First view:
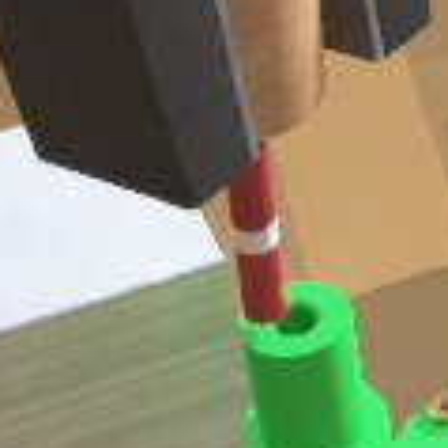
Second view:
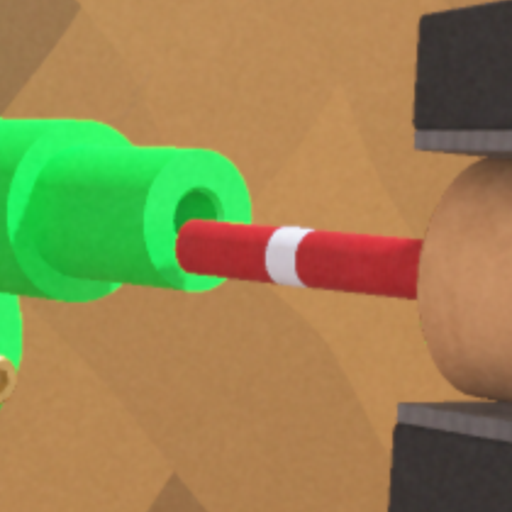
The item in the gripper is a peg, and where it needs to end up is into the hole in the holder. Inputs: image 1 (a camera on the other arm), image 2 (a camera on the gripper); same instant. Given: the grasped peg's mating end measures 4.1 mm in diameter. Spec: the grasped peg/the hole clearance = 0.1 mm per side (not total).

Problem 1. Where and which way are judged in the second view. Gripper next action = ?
Tilt the peg's rear end 5° to the near side, pivoting on its tip. Shift the peg 2 mm toward the top of the picture and 2 mm to the far side. Then guide it straight in.
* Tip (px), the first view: (264, 310)
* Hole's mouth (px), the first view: (294, 318)
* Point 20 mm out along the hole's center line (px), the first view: (264, 150)
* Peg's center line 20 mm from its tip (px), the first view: (244, 148)
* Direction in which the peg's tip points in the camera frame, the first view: [-0.03, 0.78, 0.62]
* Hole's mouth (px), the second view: (199, 220)
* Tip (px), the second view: (194, 246)
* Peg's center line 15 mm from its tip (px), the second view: (350, 262)
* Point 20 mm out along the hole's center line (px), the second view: (394, 235)
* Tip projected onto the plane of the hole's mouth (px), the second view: (179, 245)
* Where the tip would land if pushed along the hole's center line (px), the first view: (267, 324)

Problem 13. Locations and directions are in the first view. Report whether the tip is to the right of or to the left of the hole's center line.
Left

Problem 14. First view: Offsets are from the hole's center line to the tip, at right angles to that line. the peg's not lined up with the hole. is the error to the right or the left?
to the left
